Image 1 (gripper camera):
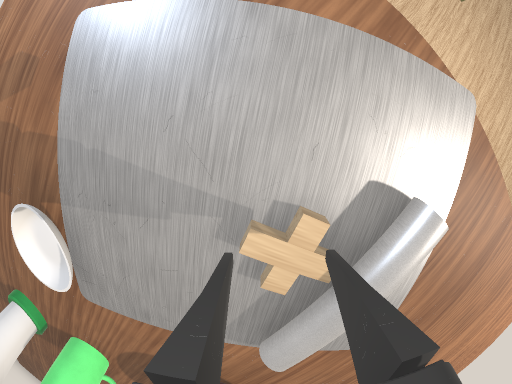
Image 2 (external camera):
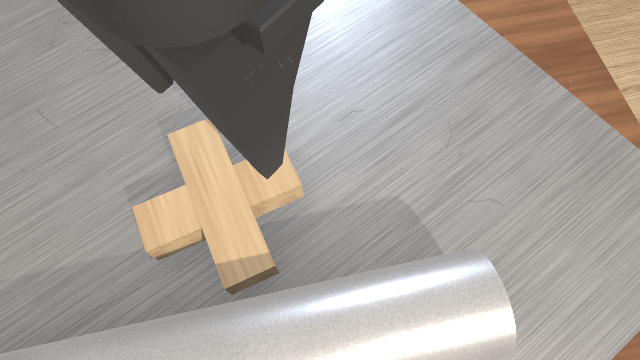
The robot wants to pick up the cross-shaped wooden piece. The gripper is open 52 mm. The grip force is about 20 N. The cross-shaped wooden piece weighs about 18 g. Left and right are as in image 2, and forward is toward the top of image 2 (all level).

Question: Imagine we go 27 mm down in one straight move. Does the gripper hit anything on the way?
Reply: Yes.
